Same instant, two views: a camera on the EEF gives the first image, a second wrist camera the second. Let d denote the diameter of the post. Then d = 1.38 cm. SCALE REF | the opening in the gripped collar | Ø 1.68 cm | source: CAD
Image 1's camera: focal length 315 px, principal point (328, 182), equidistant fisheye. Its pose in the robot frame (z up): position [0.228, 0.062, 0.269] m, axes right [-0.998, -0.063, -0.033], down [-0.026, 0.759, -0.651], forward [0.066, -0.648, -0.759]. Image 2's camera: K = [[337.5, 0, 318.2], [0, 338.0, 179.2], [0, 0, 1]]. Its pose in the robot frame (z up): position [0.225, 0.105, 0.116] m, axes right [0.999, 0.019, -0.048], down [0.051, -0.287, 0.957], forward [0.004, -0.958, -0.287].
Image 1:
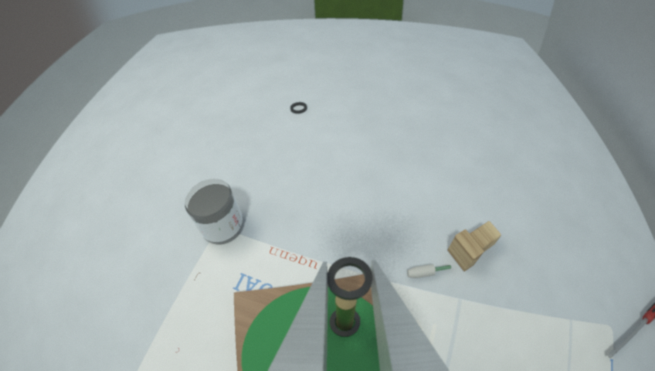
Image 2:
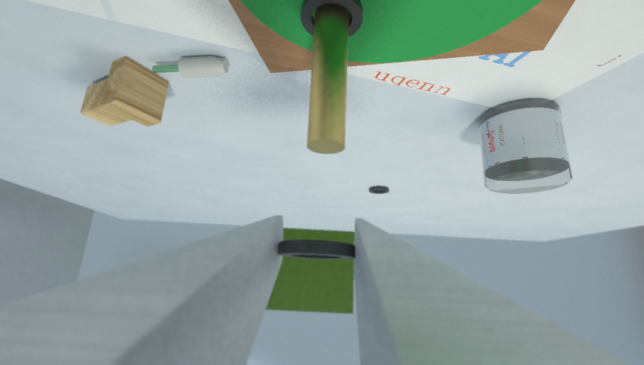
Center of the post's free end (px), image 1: (346, 299)
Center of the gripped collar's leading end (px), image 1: (349, 279)
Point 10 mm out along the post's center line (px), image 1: (346, 294)
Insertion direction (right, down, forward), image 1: [0.03, 0.65, 0.76]
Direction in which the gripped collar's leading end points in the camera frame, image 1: [0.04, 0.65, 0.76]
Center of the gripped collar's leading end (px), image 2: (317, 244)
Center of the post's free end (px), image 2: (325, 147)
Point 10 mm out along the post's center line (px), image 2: (324, 173)
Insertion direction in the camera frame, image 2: [0.05, -0.96, 0.29]
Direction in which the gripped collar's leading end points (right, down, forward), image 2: [0.04, -0.96, 0.28]
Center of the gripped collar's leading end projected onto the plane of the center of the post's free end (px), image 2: (321, 146)
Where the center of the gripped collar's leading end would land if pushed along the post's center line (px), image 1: (348, 299)

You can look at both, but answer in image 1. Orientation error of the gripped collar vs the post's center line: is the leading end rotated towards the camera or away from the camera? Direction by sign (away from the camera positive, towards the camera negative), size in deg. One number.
0

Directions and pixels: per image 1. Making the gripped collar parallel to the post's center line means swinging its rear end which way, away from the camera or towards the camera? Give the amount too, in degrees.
0°

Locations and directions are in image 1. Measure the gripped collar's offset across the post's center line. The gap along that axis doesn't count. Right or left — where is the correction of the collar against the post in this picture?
Left
